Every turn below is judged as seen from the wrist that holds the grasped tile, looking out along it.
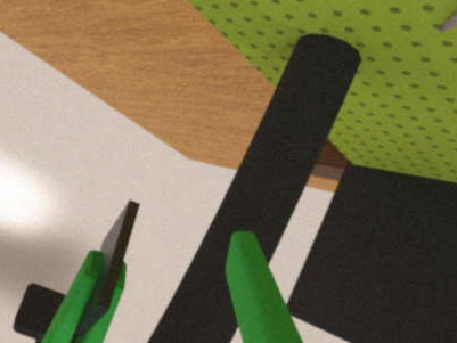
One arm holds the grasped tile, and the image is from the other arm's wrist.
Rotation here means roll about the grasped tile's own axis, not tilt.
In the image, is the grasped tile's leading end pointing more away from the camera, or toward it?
Toward
